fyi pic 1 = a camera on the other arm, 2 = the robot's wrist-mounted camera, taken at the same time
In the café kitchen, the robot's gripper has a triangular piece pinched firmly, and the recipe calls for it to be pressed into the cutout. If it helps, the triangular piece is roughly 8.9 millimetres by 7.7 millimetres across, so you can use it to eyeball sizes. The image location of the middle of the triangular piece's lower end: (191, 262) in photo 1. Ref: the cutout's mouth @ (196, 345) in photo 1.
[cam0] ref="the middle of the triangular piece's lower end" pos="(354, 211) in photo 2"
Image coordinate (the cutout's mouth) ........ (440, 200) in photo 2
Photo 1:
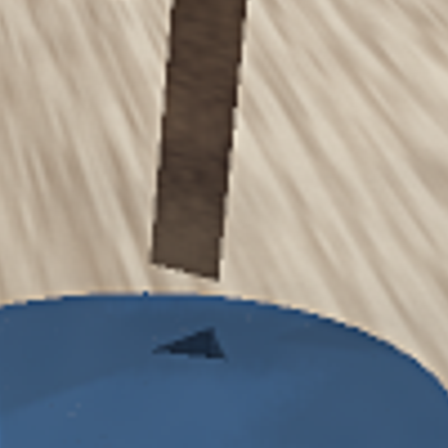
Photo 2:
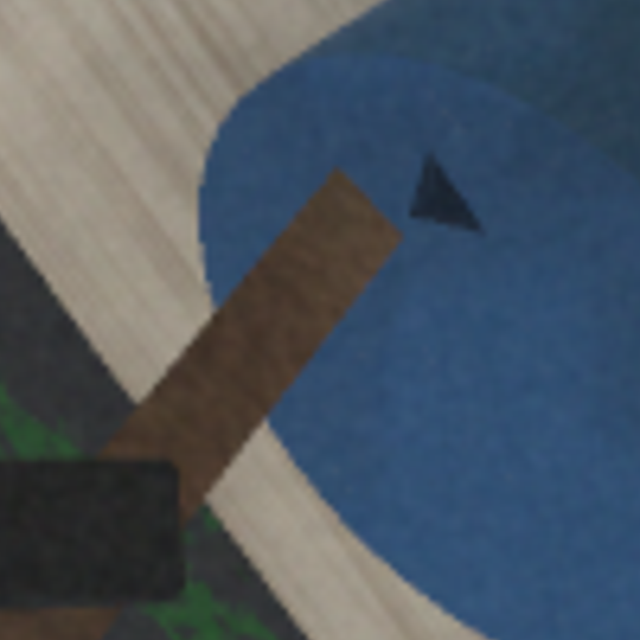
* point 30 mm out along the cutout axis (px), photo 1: (188, 113)
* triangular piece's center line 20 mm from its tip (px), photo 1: (205, 117)
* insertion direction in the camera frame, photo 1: [0.05, 0.90, 0.44]
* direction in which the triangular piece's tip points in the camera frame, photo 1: [-0.06, 0.82, 0.57]
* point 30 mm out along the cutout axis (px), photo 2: (224, 376)
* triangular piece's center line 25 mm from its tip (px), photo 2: (206, 396)
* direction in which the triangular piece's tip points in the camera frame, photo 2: [0.48, -0.72, 0.51]
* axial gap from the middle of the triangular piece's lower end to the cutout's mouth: 9.3 mm
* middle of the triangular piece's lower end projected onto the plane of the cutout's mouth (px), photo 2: (418, 162)
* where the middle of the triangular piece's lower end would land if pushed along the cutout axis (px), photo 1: (193, 331)
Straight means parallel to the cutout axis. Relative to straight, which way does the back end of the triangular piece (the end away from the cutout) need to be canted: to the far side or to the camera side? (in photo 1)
Far side
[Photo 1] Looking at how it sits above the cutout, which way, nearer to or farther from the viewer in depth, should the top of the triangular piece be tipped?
Away from the viewer
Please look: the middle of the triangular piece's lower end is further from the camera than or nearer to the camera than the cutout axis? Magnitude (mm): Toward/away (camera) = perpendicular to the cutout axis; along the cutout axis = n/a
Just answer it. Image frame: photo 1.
4.3 mm further
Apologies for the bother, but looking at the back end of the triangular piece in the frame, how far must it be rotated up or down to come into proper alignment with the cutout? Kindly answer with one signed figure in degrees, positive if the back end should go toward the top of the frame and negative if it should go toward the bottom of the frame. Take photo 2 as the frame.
+10°
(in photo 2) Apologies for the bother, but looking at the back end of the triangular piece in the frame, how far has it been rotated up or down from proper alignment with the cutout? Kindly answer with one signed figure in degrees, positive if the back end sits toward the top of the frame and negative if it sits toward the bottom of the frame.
-10°
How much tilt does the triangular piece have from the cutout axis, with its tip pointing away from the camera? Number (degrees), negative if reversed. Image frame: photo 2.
4
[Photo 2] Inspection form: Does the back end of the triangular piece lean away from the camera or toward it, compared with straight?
The back end leans 4° toward the camera.
